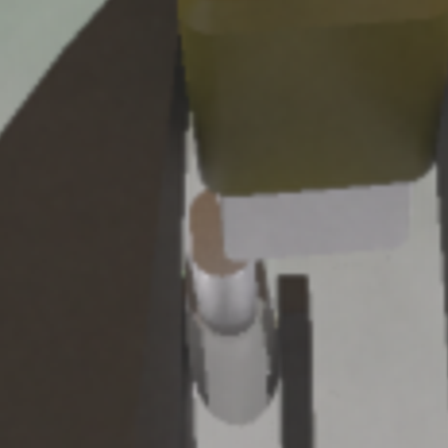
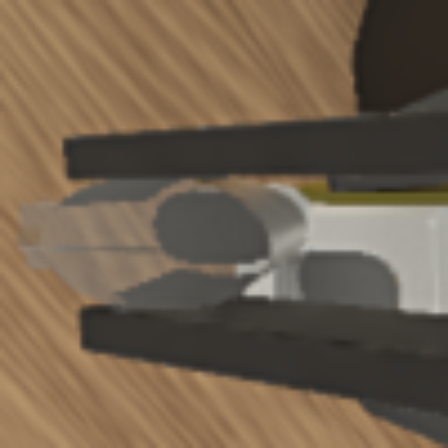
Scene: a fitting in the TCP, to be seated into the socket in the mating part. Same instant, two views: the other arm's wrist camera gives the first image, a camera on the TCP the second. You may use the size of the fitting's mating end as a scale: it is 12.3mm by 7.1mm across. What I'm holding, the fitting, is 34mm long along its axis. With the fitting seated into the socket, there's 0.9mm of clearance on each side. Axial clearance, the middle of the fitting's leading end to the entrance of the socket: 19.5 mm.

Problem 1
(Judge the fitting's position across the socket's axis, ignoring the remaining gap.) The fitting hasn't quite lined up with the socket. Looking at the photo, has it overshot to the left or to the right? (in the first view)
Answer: It has overshot to the left.

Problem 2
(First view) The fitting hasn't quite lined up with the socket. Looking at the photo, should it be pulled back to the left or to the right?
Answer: It should be pulled back to the right.

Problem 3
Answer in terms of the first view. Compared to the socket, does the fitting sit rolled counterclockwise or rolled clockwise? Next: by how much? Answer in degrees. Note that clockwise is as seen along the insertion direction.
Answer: 0 degrees

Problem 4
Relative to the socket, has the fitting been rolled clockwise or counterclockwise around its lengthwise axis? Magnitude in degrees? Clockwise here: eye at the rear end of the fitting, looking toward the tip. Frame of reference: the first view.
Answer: 0 degrees

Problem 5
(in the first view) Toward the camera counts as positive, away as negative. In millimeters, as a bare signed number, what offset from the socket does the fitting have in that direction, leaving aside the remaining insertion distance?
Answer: -3

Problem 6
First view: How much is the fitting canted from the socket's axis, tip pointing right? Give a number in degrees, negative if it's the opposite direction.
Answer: 0

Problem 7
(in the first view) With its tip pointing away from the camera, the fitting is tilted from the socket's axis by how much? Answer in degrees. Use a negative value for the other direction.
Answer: 0

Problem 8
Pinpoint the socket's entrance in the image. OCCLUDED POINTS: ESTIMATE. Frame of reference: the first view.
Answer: (306, 156)

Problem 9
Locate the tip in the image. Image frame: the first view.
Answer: (220, 231)

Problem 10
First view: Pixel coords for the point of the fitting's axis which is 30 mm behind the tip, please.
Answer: (233, 340)

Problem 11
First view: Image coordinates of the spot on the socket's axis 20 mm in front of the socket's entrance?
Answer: (306, 251)

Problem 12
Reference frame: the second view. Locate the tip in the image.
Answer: (255, 217)

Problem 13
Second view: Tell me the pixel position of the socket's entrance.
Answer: (333, 289)

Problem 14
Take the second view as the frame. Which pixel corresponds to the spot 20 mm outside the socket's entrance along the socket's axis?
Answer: (288, 309)

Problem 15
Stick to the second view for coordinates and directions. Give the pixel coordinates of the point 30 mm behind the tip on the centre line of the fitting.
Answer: (166, 239)

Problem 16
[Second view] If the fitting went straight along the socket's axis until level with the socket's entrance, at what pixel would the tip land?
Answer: (301, 205)

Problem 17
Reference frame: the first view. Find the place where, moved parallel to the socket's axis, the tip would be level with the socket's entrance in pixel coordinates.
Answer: (209, 137)
